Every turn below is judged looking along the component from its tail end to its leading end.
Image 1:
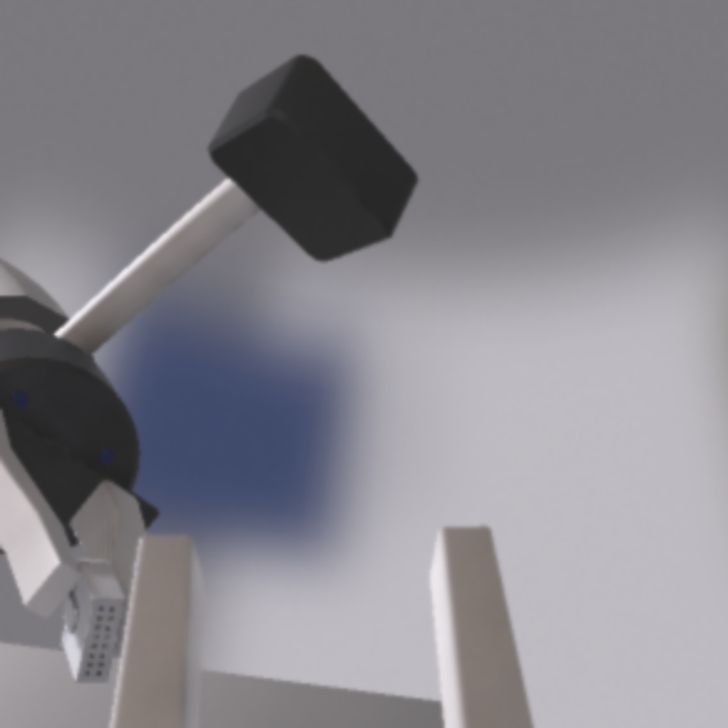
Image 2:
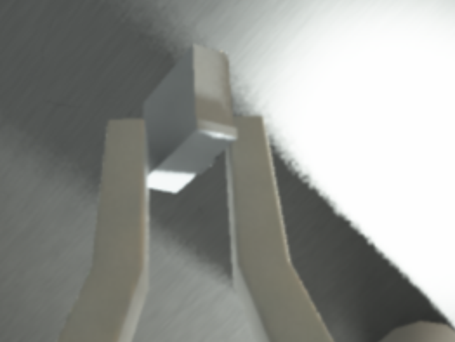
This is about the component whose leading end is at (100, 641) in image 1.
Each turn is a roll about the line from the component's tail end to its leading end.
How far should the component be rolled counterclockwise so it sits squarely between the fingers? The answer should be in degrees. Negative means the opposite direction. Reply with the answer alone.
27.6

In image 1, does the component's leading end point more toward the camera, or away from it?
toward

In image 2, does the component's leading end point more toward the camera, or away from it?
away
